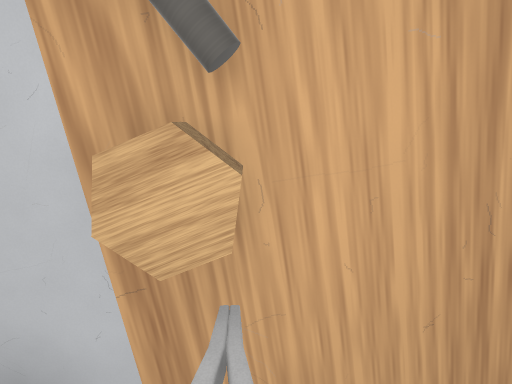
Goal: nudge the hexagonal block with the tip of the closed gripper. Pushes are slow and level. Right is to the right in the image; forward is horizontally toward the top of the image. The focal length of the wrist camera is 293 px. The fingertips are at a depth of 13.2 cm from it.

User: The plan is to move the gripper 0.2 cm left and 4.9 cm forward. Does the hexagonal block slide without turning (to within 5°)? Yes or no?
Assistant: No

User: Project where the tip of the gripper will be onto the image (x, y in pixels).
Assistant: (223, 212)

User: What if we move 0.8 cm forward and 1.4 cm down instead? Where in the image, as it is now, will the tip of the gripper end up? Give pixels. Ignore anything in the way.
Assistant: (231, 285)

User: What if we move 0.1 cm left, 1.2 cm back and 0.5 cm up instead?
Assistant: (226, 348)

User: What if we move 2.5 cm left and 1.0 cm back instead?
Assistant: (175, 336)
